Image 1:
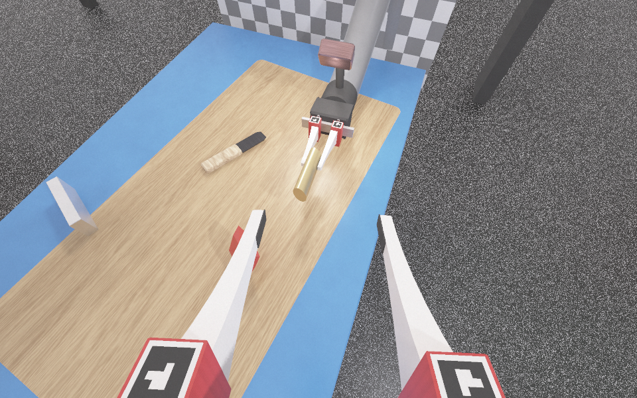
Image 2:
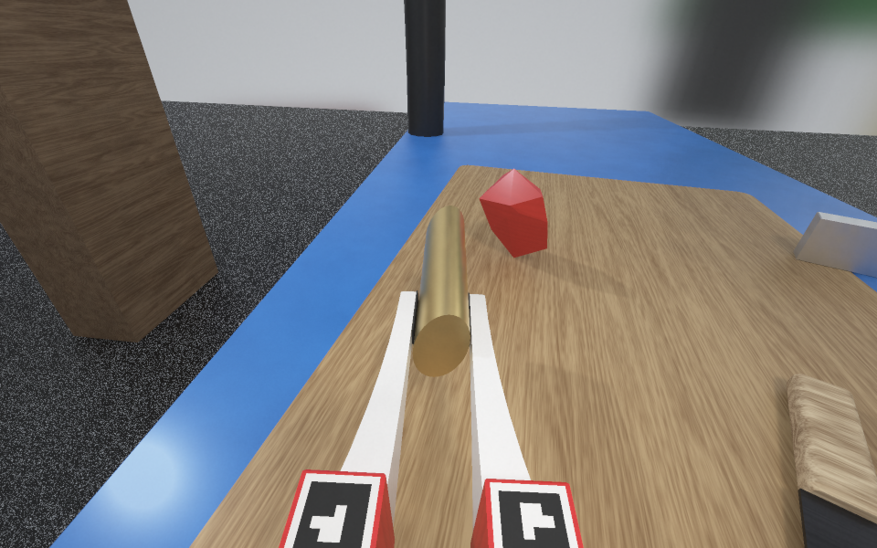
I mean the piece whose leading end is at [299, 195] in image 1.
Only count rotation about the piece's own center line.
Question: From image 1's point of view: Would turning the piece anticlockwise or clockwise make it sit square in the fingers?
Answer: clockwise
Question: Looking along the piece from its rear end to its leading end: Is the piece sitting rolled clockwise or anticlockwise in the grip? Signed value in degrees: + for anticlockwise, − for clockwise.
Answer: -13.8
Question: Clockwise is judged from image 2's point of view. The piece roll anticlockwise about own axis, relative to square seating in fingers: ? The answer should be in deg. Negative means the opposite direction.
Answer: -13.8
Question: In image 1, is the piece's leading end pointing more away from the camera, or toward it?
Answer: toward
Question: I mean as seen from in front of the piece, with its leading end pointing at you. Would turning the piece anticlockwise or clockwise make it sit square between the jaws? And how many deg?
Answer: 13.8° clockwise
